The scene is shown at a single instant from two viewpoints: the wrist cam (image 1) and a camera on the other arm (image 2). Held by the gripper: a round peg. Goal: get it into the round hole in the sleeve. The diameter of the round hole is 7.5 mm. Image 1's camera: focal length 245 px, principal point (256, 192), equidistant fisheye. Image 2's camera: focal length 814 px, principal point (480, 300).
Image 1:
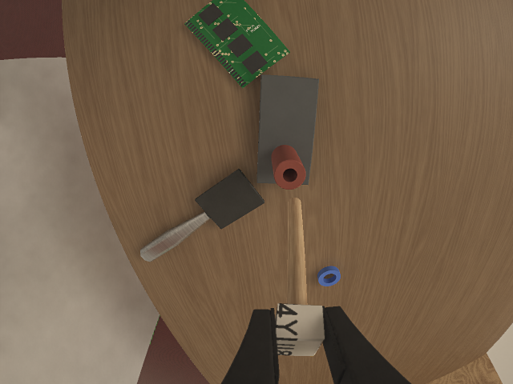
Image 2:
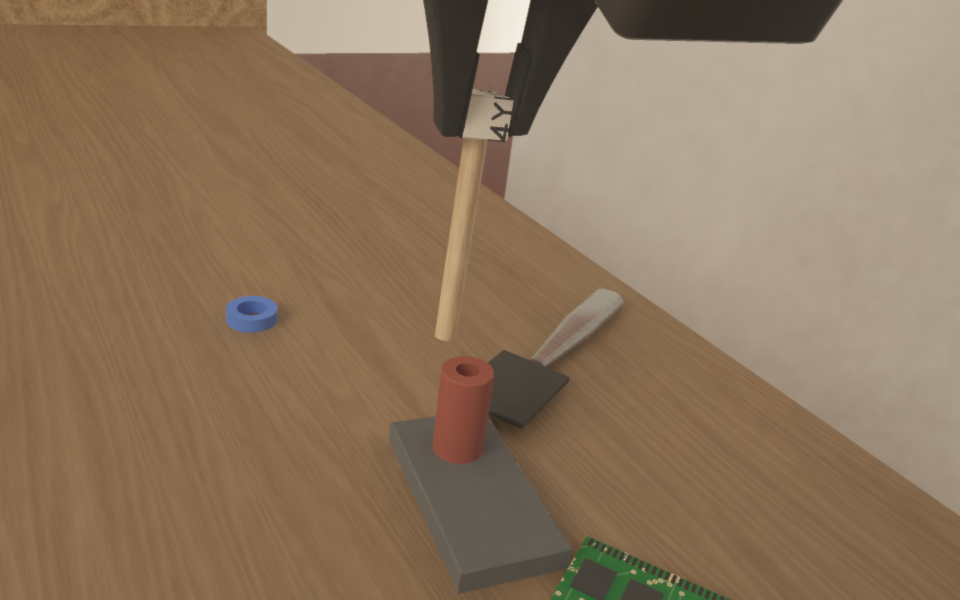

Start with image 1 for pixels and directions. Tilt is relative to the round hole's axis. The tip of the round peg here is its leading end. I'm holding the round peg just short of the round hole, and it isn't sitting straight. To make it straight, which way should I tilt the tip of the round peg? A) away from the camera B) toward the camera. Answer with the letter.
A
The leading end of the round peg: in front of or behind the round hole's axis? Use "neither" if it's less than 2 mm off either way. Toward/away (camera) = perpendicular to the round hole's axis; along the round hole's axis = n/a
Behind
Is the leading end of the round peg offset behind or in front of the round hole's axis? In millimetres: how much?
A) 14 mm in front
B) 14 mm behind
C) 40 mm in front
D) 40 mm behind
B
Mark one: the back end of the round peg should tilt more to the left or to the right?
right
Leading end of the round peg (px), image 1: (294, 203)
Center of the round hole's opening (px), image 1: (290, 175)
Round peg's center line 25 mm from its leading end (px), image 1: (295, 234)
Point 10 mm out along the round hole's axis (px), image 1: (292, 182)
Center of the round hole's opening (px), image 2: (467, 369)
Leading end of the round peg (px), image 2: (445, 336)
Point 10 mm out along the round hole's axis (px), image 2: (471, 342)
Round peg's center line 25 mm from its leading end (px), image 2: (456, 263)
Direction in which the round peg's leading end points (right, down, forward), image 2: [-0.15, 0.93, 0.34]
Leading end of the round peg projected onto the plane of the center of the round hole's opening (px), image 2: (444, 347)
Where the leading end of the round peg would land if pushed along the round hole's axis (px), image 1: (293, 199)
